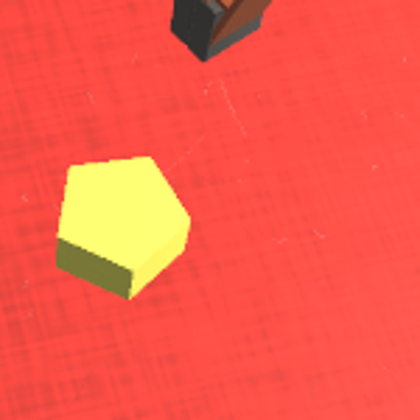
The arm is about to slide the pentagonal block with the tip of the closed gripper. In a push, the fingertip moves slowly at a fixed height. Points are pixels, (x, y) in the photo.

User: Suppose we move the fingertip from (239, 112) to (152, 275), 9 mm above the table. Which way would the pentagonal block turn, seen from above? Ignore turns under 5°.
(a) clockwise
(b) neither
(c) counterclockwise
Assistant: a
